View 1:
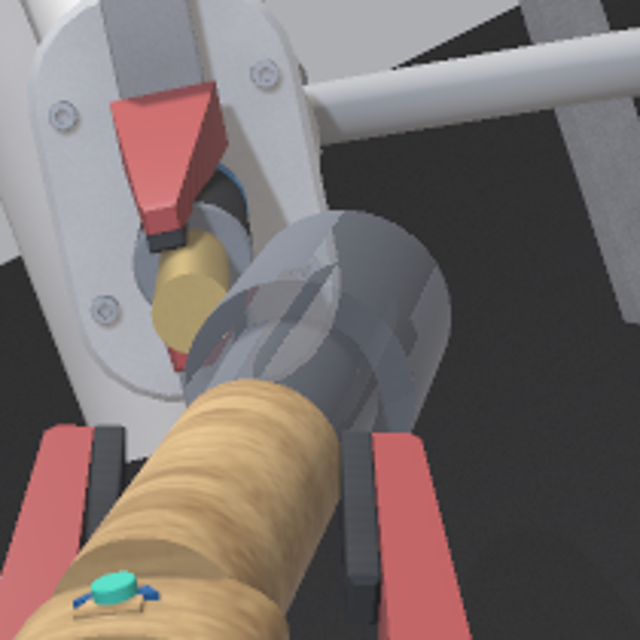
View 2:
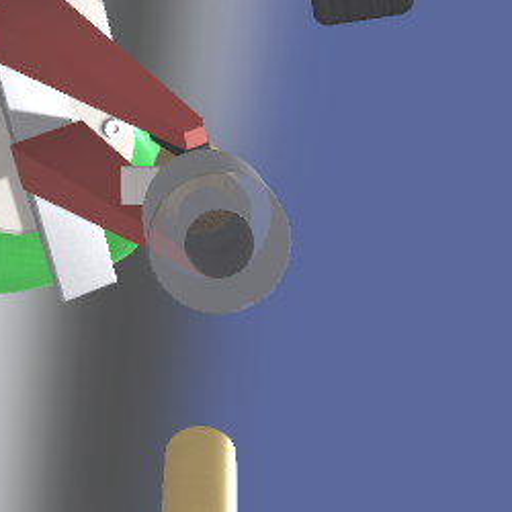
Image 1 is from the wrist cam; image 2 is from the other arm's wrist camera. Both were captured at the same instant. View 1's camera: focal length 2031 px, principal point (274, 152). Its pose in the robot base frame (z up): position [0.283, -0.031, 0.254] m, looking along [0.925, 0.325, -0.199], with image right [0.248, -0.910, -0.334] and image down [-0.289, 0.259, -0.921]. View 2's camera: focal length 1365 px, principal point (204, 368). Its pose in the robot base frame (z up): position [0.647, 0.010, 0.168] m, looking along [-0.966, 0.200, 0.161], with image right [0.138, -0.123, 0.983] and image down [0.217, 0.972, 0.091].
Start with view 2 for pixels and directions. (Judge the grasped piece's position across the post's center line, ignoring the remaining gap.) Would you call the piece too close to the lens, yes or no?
Yes
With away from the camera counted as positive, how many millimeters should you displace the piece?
16.0 mm
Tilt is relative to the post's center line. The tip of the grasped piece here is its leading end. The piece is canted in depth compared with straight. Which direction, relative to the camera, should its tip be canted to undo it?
Away from the camera
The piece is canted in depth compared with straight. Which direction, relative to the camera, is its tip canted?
Toward the camera
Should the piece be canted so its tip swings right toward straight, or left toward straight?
Left
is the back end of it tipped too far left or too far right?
left
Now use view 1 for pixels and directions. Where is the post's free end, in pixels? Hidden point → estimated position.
(192, 313)
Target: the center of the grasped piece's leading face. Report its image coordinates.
(347, 310)
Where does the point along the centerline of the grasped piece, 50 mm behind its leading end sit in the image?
(230, 507)
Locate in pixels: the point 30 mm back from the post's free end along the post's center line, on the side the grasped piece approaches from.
(189, 367)
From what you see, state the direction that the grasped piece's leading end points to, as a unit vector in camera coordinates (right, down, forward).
[0.21, -0.21, 0.95]
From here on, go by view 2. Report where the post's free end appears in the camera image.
(200, 455)
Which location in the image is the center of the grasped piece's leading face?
(219, 244)
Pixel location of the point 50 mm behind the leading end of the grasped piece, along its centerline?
(196, 189)
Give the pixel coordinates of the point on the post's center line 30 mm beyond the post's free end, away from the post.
(203, 338)
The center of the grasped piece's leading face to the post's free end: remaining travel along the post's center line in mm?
28.3 mm
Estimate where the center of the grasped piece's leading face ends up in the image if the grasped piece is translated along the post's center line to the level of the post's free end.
(219, 346)
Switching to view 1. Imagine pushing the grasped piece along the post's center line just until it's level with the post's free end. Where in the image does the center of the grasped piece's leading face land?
(329, 266)
